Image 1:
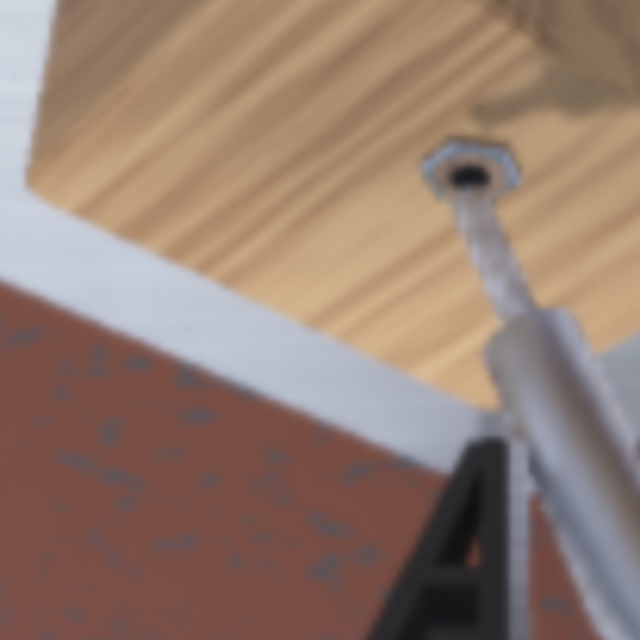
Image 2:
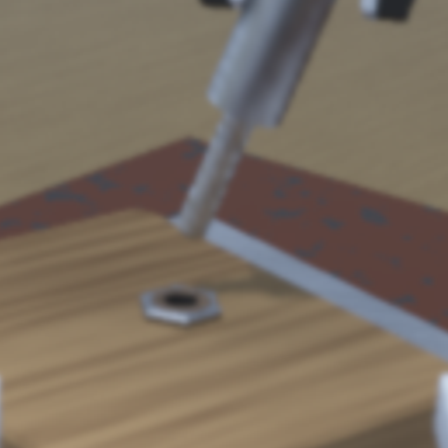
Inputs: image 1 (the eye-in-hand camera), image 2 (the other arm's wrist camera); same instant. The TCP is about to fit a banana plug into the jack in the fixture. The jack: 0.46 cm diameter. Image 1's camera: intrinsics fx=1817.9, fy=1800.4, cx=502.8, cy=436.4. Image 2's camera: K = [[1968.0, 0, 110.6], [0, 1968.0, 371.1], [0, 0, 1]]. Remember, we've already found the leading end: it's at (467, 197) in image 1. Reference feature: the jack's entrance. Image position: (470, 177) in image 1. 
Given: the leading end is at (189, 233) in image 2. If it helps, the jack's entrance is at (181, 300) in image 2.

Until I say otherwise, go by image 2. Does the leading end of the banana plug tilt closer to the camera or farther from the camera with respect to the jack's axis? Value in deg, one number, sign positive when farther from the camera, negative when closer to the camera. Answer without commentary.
3.7
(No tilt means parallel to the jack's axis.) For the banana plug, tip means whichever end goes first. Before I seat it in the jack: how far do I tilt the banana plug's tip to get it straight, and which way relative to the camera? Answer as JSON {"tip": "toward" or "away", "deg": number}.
{"tip": "toward", "deg": 3.7}
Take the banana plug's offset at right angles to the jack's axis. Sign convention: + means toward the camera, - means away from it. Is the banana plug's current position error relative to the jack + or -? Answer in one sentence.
The error is -.
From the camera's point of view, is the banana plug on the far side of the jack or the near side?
The far side
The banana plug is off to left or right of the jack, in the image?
Right
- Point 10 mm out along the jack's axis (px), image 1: (469, 256)
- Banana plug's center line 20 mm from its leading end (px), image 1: (537, 357)
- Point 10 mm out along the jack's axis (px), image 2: (184, 225)
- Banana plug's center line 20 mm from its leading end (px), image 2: (250, 92)
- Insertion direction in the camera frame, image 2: [-0.02, 0.90, 0.43]
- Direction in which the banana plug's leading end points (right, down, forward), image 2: [-0.35, 0.81, 0.47]
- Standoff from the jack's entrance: 0.7 cm
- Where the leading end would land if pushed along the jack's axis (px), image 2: (187, 283)
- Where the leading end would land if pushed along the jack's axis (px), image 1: (467, 143)
